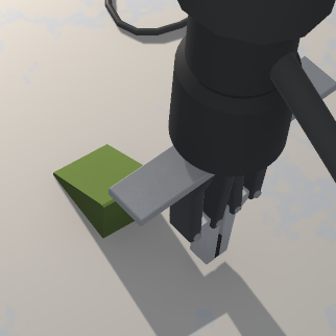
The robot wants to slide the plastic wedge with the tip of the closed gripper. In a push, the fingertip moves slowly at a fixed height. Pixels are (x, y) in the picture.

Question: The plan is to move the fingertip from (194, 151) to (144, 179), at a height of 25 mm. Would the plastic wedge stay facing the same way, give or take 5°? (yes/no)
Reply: no

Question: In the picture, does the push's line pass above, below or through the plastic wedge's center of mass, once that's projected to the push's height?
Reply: Below it

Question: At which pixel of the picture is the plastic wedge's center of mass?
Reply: (112, 189)

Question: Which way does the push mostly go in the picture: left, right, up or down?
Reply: left
